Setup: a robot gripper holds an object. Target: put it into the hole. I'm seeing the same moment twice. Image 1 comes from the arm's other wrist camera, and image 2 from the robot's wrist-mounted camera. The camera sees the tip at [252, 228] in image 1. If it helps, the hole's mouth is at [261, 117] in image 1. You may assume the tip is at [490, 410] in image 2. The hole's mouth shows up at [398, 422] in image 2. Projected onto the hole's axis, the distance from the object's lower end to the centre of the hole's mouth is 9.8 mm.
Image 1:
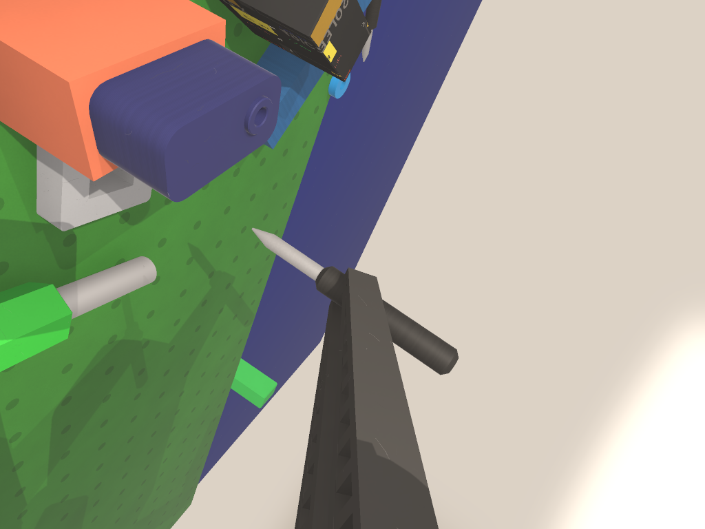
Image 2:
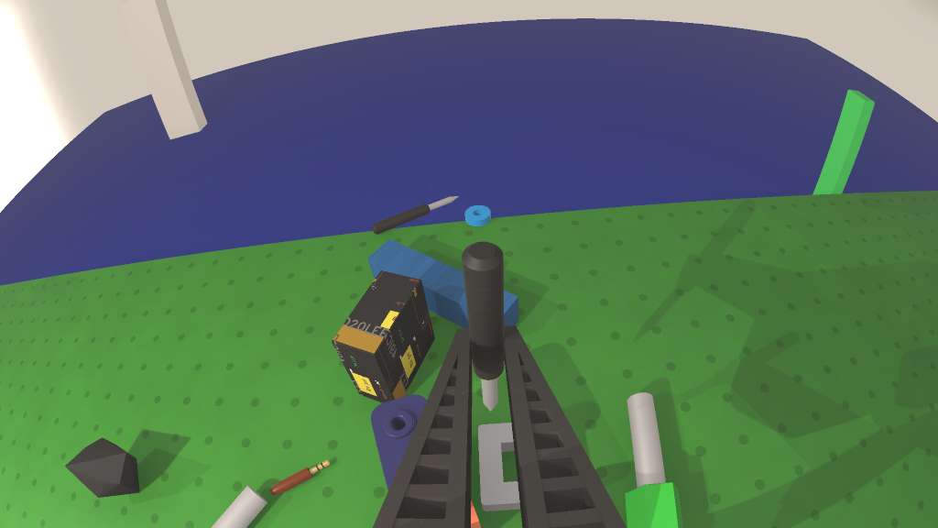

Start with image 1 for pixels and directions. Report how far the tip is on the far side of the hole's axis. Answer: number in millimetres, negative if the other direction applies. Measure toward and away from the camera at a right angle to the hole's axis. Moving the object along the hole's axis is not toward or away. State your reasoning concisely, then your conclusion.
Image 1: tip at [252, 228], hole at [261, 117]
Image 2: tip at [490, 410], hole at [398, 422]
Let g be the gap along the axis, d the offset away from image 1's camera, and s the offset downward in image 1
s ≈ 36.3 mm
In image 1 it looks 15.5 mm out along the axis: 0.89 g + 0.46 d - 0.06 s = 15.5
In image 2 it looks 36.2 mm across the axis (right is positive): 0.83 d + 0.56 s = 36.2
Solving: g = 10.0 mm, d = 19.1 mm
Final answer: 19.1
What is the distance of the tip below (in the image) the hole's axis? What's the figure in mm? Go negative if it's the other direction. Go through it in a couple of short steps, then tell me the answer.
Tip at [252, 228], hole at [261, 117]
Gap along the axis ≈ 9.8 mm
Pushed straight in, it lands at [232, 216]
Its miss has a component of 99.4 px down in the image
Scale that way ≈ 2.74 px/mm
Offset = 99.4 / 2.74 = 36.3 mm
Final answer: 36.3
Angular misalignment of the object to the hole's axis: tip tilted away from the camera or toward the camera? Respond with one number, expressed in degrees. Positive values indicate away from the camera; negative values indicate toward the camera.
1
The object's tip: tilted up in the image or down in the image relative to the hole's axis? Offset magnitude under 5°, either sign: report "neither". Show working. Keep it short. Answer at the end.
Tip at [252, 228]
50 mm back along its center line: [359, 301]
If it were straight, that would be at [362, 297]
The difference has a component of 4.8 px down in the image
At about 2.72 px/mm, that's 4.8 / 2.72 = 1.8 mm
Its tail end leans asin(1.8 / 50) = 2° that way, so its tip points up in the image
Final answer: neither
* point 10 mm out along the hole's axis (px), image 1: [285, 130]
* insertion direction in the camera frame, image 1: [-0.84, -0.52, 0.17]
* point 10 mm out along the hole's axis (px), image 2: [393, 412]
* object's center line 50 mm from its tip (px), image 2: [487, 341]
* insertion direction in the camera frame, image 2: [0.09, 0.73, 0.68]
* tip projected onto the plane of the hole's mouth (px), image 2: [491, 420]
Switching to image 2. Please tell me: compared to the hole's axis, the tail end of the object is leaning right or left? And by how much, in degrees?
right, 1°
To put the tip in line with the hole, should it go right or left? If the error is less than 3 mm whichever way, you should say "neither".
left
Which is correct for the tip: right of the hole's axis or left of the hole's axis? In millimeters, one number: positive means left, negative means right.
-39.4
